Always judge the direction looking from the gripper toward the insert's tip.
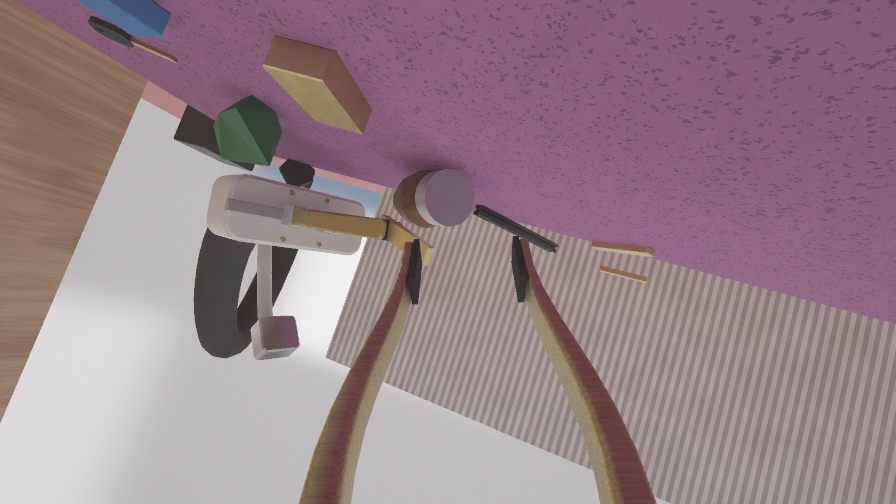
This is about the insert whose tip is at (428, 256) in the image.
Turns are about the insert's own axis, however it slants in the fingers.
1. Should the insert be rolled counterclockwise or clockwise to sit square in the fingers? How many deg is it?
Counterclockwise, 5°
